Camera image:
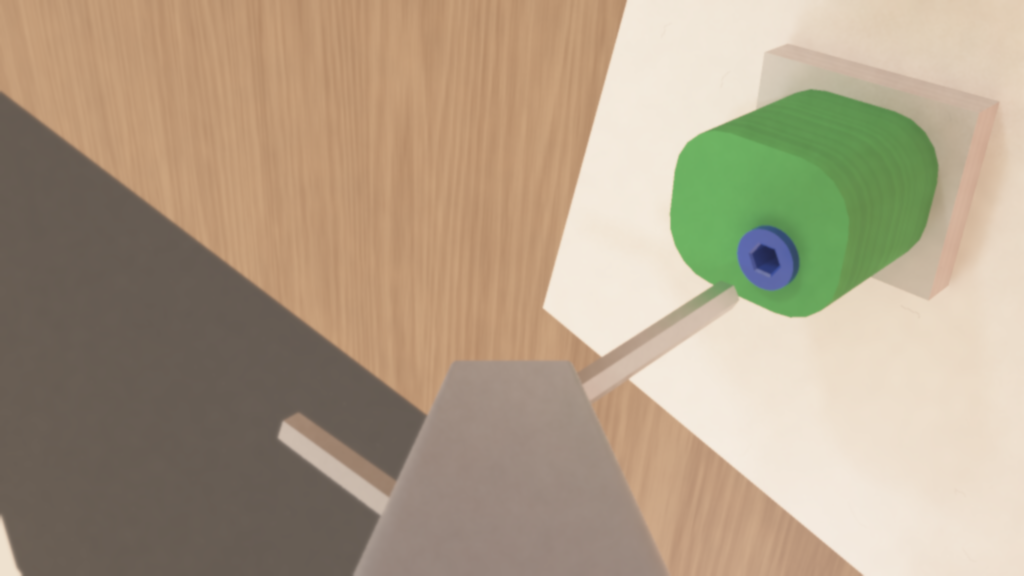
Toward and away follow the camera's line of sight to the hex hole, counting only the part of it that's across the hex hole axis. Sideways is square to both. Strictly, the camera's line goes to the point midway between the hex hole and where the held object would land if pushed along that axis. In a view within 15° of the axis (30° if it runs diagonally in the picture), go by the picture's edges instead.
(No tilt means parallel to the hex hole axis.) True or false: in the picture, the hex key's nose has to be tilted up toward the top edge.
False
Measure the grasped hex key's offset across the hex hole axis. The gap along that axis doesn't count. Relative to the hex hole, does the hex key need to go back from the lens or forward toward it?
Forward toward the lens, 2 mm.
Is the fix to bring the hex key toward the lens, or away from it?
Toward the lens, 2 mm.
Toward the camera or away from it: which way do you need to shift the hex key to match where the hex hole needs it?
Toward
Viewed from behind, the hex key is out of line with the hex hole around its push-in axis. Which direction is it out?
Counterclockwise
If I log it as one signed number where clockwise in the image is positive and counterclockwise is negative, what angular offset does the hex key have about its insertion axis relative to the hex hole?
-4°
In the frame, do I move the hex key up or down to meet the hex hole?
up
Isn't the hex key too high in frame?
No
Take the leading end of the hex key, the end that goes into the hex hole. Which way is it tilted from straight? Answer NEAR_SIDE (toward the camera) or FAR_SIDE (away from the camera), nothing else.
NEAR_SIDE
